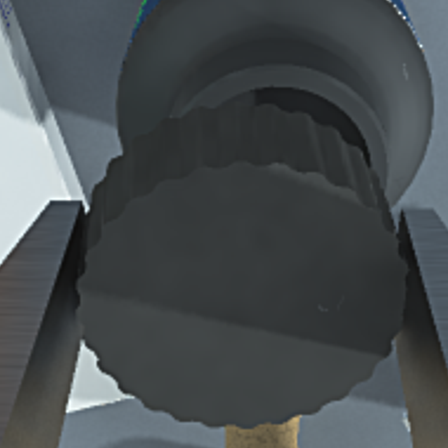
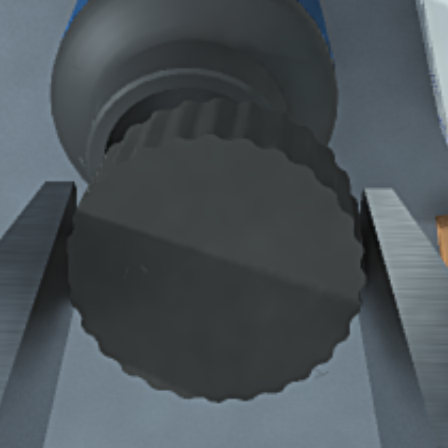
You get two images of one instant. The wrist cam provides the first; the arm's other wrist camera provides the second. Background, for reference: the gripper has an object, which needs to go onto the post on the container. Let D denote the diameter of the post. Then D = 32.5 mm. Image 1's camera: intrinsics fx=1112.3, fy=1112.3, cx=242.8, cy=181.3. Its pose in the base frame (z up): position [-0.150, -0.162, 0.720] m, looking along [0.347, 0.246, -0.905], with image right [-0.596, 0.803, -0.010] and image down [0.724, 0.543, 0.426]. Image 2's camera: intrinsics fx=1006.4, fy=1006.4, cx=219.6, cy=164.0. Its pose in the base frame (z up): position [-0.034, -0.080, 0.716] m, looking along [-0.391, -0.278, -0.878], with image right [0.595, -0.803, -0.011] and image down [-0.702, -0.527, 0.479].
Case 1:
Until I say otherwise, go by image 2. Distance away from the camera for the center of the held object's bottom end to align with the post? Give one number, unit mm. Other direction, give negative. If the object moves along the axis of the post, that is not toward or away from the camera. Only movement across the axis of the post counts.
0.4

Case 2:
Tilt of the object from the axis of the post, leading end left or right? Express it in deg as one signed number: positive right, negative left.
4

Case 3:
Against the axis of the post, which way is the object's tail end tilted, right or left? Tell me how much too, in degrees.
Left, 4°

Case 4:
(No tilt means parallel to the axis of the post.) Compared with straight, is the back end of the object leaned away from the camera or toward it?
Toward the camera

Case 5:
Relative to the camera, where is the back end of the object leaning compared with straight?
Toward the camera

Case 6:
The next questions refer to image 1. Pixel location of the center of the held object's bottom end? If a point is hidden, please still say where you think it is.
[237, 238]

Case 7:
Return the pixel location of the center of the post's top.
[276, 175]

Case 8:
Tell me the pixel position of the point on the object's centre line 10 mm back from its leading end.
[242, 286]

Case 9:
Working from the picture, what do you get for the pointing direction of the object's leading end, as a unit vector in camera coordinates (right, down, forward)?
[-0.06, -0.52, 0.85]

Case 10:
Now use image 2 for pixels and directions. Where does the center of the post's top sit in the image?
[189, 165]

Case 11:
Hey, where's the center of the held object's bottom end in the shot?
[221, 228]

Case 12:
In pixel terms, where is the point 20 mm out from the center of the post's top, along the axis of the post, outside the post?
[183, 234]

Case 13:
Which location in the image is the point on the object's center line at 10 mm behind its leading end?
[215, 262]

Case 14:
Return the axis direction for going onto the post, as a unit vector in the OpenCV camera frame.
[0.01, -0.48, 0.88]

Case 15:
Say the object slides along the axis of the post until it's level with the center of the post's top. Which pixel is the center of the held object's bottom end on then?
[222, 165]

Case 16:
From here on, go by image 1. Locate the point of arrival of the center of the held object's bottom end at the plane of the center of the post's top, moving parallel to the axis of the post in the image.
[239, 176]

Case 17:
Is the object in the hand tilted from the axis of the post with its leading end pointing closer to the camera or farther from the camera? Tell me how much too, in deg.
Closer, 6°

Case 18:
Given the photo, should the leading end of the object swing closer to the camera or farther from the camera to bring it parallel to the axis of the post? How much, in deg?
Farther, 6°
